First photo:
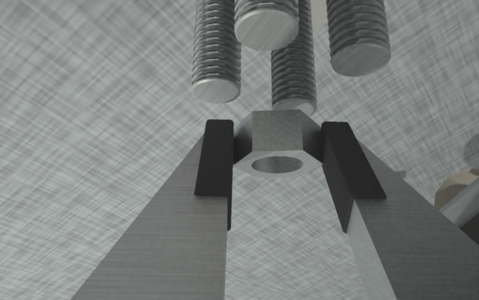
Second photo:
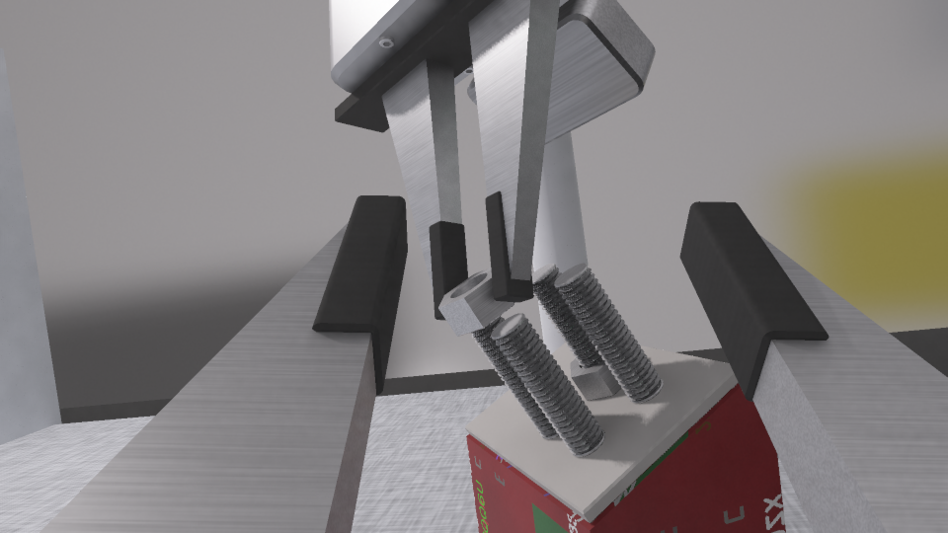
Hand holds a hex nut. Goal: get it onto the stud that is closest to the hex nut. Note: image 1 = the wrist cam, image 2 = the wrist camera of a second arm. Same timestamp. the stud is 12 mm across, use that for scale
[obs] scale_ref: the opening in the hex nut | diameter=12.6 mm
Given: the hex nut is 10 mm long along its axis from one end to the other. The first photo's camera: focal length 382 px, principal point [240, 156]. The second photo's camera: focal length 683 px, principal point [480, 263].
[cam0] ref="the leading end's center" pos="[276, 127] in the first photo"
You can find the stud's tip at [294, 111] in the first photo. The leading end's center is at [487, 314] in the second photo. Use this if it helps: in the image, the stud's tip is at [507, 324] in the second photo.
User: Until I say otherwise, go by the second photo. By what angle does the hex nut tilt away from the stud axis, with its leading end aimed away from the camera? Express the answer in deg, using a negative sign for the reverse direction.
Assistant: -1

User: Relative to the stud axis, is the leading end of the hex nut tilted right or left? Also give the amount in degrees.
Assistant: 1° left

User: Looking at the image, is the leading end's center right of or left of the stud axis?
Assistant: Left

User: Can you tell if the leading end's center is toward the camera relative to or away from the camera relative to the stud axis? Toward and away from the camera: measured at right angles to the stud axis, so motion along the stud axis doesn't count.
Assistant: Away

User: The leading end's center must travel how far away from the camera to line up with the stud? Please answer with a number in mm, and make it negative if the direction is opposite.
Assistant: -4
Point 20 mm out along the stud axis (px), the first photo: [297, 186]
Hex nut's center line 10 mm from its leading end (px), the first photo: [277, 164]
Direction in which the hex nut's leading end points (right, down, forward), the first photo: [0.01, -0.94, 0.35]
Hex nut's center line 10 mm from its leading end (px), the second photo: [469, 286]
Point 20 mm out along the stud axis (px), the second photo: [468, 267]
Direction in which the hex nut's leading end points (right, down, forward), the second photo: [0.53, 0.83, 0.18]
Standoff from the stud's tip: 5 mm
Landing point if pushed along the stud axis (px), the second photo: [496, 327]
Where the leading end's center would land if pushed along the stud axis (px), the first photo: [275, 110]

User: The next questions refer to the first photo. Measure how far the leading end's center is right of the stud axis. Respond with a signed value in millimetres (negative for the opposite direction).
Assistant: -5

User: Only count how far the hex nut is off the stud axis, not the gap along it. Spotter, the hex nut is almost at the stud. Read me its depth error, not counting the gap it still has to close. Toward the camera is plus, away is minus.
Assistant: +1 mm
